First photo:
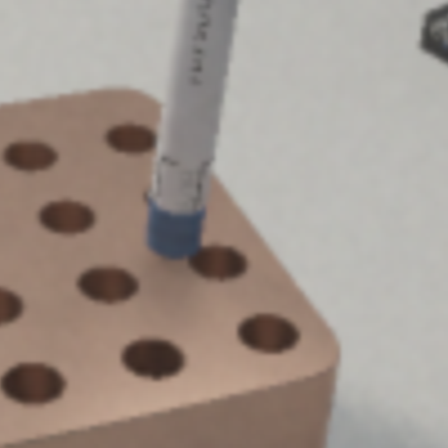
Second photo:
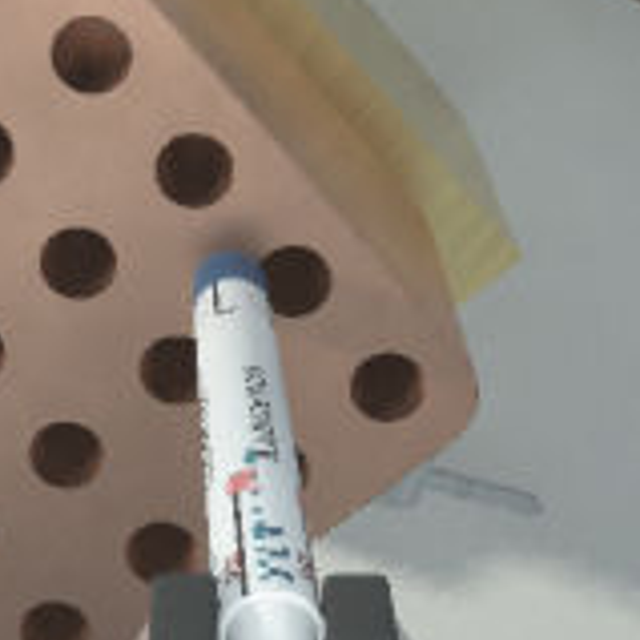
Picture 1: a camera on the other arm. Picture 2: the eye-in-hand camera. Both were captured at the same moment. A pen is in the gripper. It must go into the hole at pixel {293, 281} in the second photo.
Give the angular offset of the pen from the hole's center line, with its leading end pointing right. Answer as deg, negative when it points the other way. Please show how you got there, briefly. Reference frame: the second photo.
Leading end at (229, 282)
50 mm back along its center line: (247, 438)
If it were straight, that would be at (226, 437)
The difference has a component of 20.7 px right
At about 8.13 px/mm, that's 20.7 / 8.13 = 2.5 mm
Its rear end leans asin(2.5 / 50) = 3° that way, so its leading end points left
So: -3
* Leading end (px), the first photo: (172, 245)
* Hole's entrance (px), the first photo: (218, 262)
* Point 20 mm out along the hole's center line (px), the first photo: (227, 177)
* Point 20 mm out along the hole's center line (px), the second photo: (297, 335)
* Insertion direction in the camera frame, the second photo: [0.02, -0.34, 0.94]
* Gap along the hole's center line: 1.3 mm
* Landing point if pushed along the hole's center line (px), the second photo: (229, 279)
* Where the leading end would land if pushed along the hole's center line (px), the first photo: (171, 250)

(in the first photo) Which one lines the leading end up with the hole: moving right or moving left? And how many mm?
Right, 9.3 mm

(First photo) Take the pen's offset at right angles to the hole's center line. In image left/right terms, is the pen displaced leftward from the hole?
Yes
